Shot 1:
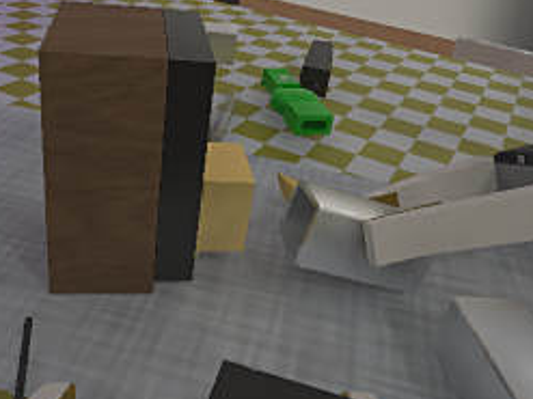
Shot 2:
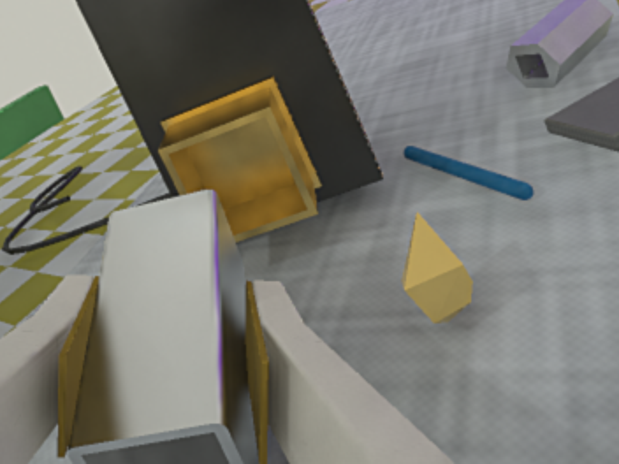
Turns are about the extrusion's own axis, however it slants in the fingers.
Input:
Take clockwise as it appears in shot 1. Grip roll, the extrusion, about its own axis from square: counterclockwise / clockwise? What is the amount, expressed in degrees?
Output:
17.9° clockwise
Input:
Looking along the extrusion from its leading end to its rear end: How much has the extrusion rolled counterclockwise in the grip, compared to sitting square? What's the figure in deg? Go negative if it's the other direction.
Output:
-17.9
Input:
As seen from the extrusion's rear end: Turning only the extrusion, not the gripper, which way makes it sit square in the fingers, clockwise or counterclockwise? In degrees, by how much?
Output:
17.9° clockwise
